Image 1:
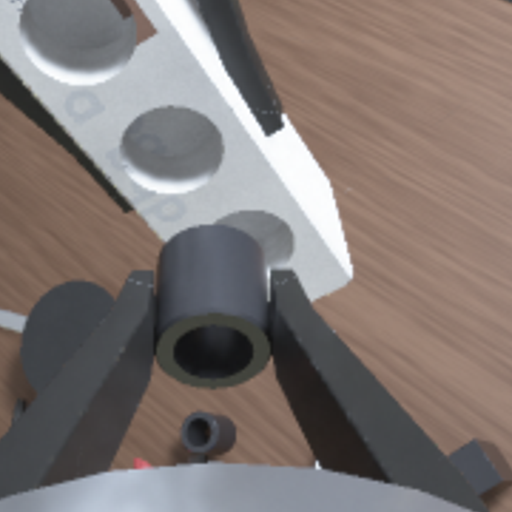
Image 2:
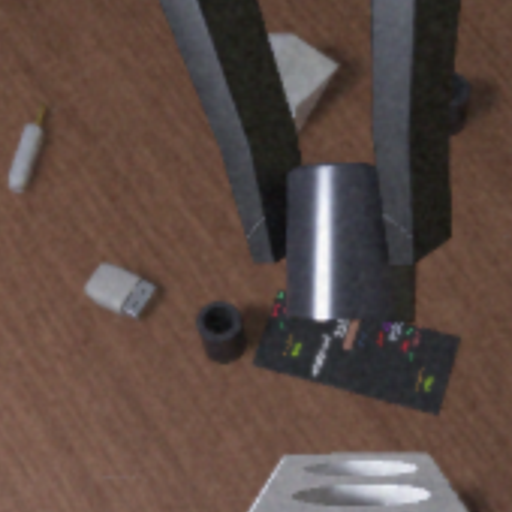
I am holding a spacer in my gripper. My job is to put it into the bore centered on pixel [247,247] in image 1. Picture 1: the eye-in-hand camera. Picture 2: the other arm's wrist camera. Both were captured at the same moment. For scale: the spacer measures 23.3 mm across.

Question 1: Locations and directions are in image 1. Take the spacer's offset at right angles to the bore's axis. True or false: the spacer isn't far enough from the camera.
True

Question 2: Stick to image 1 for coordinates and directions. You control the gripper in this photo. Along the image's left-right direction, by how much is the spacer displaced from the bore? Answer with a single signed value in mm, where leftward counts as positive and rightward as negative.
+8.9 mm

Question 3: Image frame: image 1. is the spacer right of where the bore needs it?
no

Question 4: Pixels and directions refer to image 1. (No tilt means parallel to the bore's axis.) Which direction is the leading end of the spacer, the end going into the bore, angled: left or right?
right
